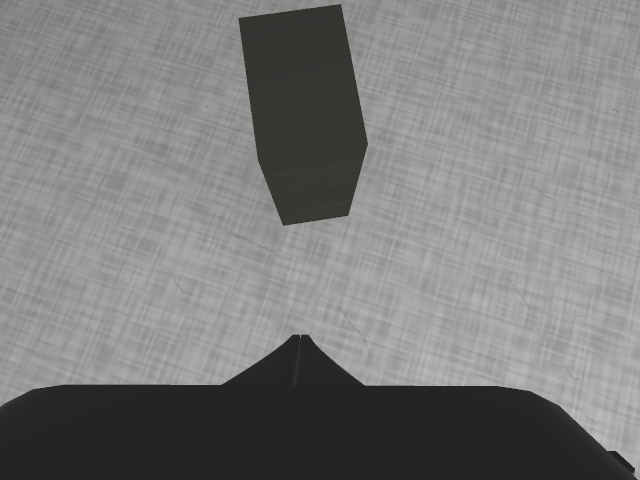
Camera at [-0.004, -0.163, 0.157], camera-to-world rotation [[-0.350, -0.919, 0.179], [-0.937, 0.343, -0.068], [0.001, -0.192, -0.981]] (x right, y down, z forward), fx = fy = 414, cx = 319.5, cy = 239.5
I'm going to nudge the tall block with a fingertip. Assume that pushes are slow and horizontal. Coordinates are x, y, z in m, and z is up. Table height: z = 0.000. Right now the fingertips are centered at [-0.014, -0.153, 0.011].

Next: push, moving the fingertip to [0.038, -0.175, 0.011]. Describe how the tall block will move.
It slides along with almost no turn.
